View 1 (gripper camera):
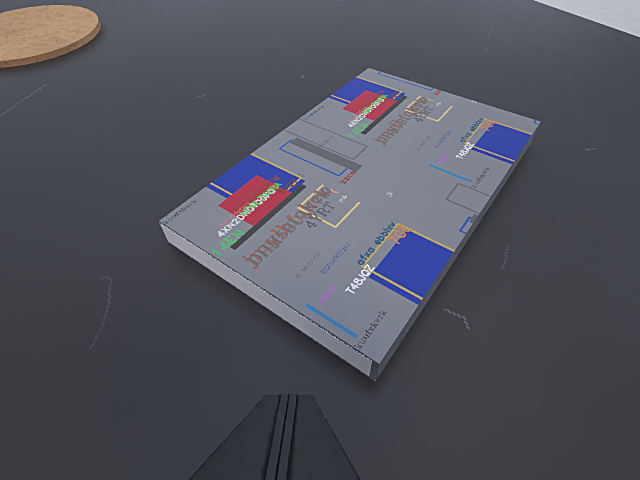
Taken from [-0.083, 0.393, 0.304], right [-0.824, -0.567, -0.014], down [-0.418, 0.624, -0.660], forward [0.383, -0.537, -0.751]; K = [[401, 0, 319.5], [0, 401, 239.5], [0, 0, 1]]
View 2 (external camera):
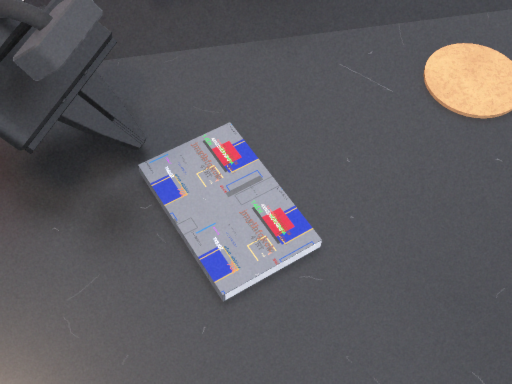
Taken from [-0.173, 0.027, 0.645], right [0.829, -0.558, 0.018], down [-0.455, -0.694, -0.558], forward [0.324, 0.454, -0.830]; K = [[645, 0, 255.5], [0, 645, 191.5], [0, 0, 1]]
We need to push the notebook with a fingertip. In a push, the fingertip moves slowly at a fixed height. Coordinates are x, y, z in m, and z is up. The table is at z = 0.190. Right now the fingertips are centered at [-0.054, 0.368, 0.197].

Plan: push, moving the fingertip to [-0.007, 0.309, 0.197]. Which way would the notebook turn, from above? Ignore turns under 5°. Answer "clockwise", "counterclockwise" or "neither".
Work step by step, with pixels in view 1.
The push goes from [289, 404] to [284, 205].
In view 1, it goes mostly up.
The center of mass is at [370, 177].
The push's line passes left of the center of mass.
Pushing up, left of the center of mass, turns it clockwise.
Answer: clockwise
